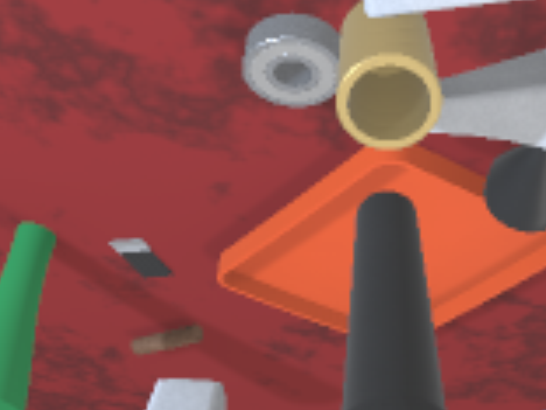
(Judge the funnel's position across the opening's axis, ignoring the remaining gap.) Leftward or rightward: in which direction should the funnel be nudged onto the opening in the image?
Rightward

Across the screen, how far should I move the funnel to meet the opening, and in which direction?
1.4 mm to the right

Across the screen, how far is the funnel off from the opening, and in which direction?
1.4 mm to the left

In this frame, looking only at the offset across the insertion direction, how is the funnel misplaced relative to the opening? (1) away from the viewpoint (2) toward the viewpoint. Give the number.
1

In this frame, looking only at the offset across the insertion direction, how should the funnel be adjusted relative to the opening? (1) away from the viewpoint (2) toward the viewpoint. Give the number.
2
